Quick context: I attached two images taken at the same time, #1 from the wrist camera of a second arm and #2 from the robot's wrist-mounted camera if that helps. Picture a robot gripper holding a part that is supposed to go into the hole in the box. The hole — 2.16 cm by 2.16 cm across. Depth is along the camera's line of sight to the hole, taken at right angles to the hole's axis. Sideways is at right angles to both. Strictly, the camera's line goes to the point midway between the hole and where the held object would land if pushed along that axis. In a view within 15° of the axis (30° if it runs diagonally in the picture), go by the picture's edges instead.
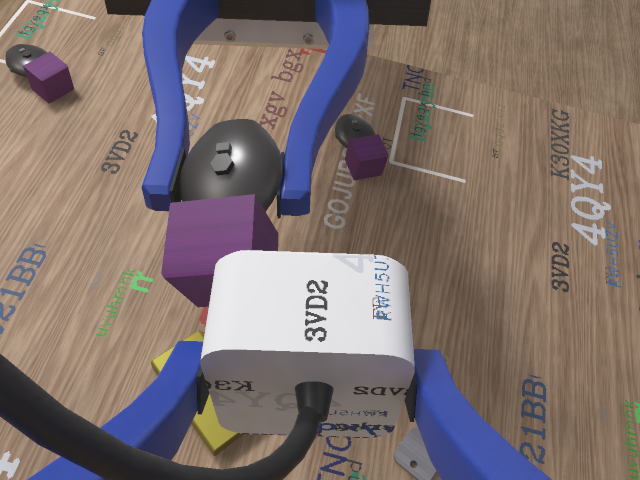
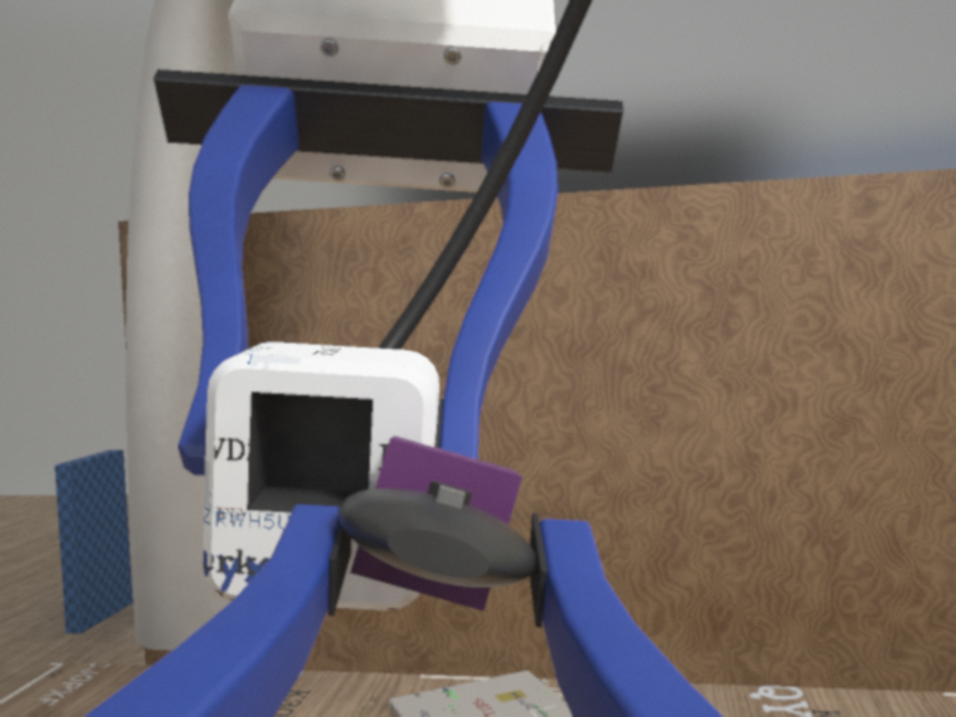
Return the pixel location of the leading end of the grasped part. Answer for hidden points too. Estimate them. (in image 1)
(221, 290)
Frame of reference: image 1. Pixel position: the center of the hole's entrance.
(317, 290)
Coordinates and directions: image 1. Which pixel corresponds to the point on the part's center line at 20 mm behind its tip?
(227, 217)
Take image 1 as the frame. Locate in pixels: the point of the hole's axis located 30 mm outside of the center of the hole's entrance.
(320, 190)
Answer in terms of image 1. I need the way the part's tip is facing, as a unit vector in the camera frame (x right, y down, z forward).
[0.00, 0.90, -0.43]
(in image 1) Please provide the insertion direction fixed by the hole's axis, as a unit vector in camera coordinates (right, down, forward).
[-0.03, 0.80, -0.59]
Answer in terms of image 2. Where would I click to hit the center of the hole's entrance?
(309, 454)
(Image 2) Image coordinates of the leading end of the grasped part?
(436, 511)
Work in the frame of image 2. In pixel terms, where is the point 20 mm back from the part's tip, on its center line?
(436, 524)
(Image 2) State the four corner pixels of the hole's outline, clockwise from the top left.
(250, 391), (373, 398), (367, 517), (246, 510)
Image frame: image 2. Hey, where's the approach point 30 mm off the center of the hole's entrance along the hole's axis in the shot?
(274, 502)
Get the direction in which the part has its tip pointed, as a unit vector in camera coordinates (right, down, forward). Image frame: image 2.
[-0.05, 0.06, 1.00]
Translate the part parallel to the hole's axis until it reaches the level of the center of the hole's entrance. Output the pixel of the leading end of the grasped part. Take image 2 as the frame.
(436, 504)
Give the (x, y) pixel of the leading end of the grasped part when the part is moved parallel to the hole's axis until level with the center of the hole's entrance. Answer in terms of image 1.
(219, 304)
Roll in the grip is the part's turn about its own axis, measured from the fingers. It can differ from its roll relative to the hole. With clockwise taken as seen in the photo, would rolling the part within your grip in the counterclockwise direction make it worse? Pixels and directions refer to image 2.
No
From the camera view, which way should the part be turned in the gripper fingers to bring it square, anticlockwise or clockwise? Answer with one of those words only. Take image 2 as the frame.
anticlockwise
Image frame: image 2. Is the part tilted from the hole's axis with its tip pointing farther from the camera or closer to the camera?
Farther
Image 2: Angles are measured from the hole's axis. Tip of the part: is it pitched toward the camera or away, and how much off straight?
Away, 11°
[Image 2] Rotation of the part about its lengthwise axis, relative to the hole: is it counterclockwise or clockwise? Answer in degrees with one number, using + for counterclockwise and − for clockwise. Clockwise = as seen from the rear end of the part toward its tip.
-13
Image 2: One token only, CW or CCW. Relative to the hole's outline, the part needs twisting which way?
CCW
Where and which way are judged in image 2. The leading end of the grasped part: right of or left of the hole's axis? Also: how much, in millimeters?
24.3 mm right
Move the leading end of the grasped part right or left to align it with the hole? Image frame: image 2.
Left
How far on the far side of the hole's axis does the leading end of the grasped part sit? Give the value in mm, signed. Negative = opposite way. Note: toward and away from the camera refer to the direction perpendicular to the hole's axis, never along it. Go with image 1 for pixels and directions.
9.8
